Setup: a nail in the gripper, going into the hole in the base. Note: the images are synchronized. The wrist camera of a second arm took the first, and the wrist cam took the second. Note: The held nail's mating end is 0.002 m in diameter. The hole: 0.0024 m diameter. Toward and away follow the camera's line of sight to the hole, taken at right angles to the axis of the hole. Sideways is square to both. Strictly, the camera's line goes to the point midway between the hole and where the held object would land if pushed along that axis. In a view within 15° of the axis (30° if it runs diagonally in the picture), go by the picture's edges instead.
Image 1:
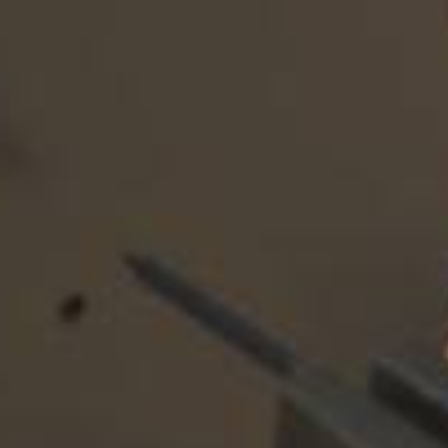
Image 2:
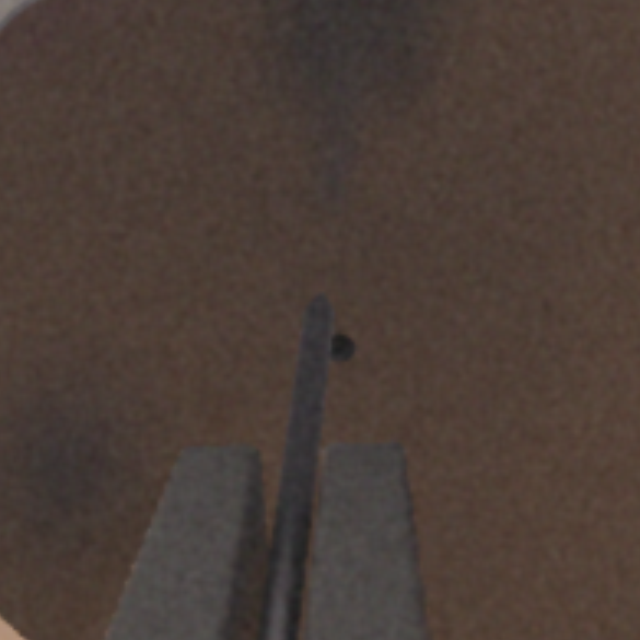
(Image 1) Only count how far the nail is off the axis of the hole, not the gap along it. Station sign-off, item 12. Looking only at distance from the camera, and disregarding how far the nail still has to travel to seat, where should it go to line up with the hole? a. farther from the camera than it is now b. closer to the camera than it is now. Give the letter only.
a

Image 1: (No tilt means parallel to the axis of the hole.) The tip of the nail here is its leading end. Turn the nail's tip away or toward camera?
toward

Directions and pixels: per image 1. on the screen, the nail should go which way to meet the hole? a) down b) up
a

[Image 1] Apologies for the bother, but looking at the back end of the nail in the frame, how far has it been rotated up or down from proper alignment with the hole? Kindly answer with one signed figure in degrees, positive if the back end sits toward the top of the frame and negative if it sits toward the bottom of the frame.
+4°
